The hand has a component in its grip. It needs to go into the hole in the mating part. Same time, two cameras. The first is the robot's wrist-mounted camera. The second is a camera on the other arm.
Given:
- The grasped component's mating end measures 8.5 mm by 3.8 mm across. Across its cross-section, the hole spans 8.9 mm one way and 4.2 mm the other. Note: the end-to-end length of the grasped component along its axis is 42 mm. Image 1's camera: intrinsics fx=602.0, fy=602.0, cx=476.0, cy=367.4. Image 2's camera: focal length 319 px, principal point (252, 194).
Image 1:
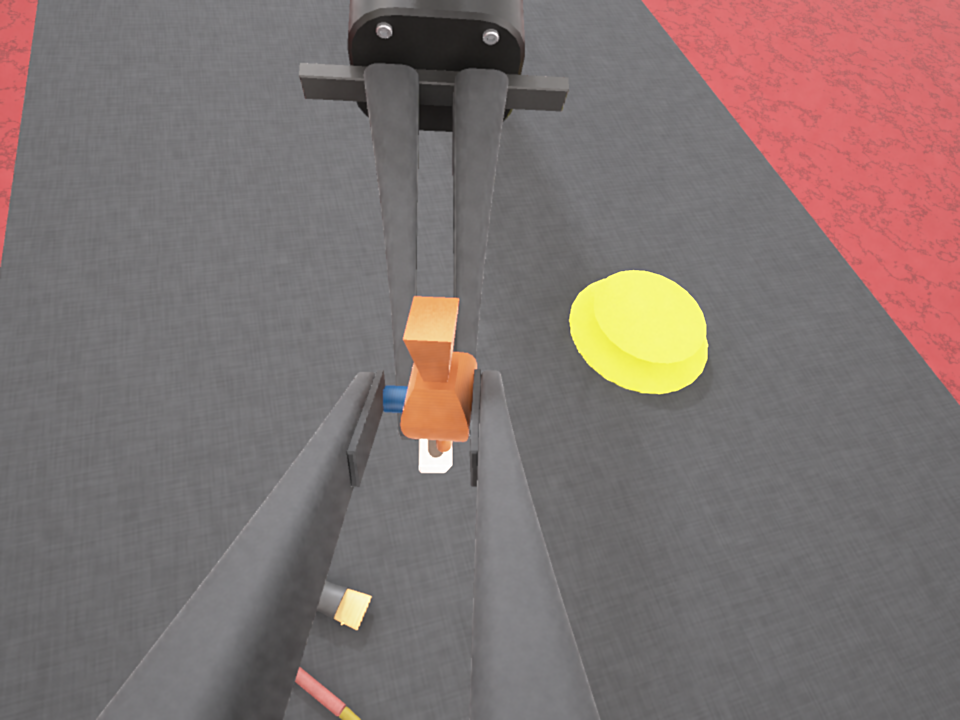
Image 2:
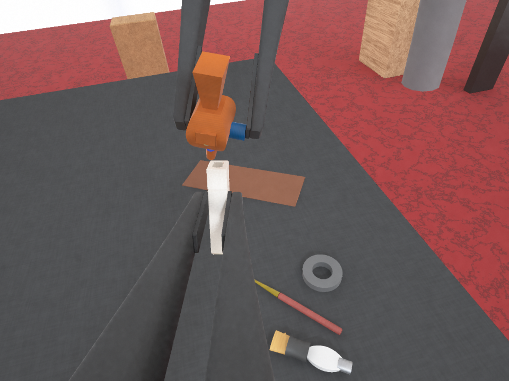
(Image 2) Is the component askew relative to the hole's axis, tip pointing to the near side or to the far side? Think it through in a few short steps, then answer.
If it were straight, the component would be seen about 75° from end-on
It's seen about 44° from end-on
Its rear end leans 75 - 44 = 31° to the near side, so its tip points to the far side
So: Far side

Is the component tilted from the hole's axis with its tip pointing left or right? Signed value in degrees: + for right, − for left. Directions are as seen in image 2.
-2

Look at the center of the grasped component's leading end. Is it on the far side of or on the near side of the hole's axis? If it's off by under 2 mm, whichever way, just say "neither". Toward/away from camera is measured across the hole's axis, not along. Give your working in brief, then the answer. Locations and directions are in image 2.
Tip at (212, 153), hole at (217, 164)
Gap along the axis ≈ 5.1 mm
Pushed straight in, it lands at (212, 164)
Its miss has a component of 0.2 px to the far side
Scale that way ≈ 0.65 px/mm
Offset = 0.2 / 0.65 = 0.3 mm
So: neither

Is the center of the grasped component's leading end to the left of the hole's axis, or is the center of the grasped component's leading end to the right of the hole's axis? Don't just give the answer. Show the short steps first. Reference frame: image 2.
Tip at (212, 153), hole at (217, 164)
Gap along the axis ≈ 5.1 mm
Pushed straight in, it lands at (212, 164)
Its miss has a component of 5.3 px left
Scale that way ≈ 2.28 px/mm
Offset = 5.3 / 2.28 = 2.3 mm
So: Left

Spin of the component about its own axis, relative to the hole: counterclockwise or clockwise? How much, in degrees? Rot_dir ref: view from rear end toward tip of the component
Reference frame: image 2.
Clockwise, 7°

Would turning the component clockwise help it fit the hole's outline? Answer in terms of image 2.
No.

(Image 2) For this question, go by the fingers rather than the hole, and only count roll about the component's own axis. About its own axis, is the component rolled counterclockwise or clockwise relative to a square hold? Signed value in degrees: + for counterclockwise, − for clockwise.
-5
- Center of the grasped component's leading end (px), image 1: (445, 439)
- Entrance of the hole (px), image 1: (435, 441)
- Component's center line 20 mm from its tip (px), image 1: (439, 388)
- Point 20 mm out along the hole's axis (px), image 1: (437, 433)
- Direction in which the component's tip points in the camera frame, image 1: [0.03, 0.68, 0.73]
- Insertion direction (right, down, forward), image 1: [-0.09, 0.21, 0.97]
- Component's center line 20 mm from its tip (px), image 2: (212, 117)
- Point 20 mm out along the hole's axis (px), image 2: (215, 118)
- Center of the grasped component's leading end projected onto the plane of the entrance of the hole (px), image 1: (444, 441)

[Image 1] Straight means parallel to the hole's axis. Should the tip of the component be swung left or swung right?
It should be swung left.

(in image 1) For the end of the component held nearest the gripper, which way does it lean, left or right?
left

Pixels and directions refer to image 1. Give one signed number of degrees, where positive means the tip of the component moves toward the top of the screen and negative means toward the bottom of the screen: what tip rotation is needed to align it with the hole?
31

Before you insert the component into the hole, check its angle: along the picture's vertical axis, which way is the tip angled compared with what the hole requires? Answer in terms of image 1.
Down
